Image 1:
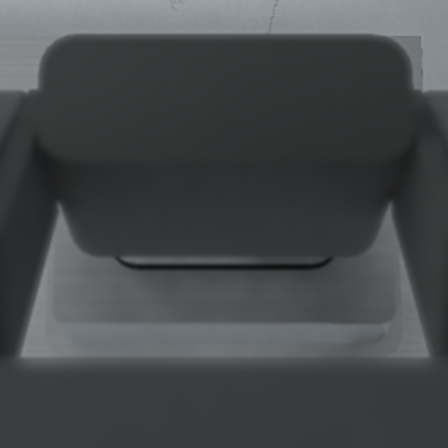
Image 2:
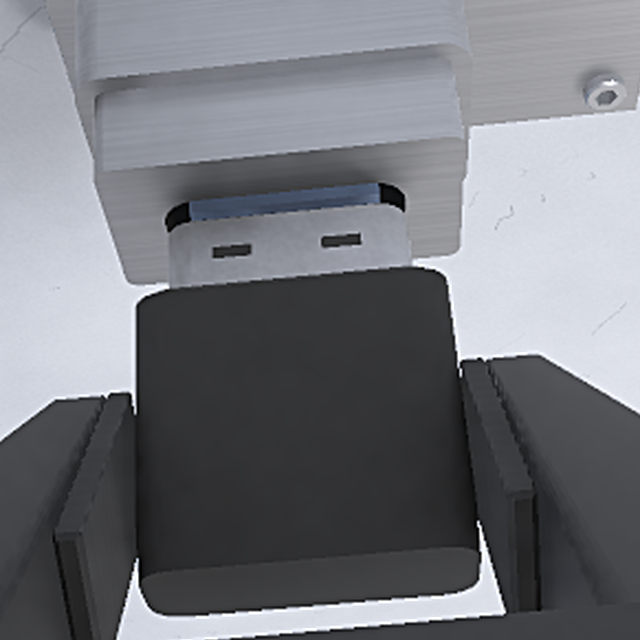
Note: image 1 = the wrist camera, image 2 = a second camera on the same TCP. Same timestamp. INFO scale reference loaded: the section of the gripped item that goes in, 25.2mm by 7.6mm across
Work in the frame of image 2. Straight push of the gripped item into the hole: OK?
Yes. It's lined up and straight, so push it straight in.
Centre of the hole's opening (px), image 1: (224, 235)
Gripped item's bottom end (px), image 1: (223, 230)
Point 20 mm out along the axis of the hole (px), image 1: (224, 179)
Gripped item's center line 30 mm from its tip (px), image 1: (225, 137)
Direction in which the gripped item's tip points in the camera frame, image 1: [0.00, 0.31, 0.95]
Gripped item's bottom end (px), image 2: (287, 233)
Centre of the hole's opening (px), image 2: (285, 215)
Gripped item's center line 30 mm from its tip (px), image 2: (304, 488)
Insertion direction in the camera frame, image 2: [-0.06, -0.89, 0.46]
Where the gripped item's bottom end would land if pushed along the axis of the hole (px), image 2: (286, 215)
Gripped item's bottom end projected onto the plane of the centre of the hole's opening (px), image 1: (223, 236)
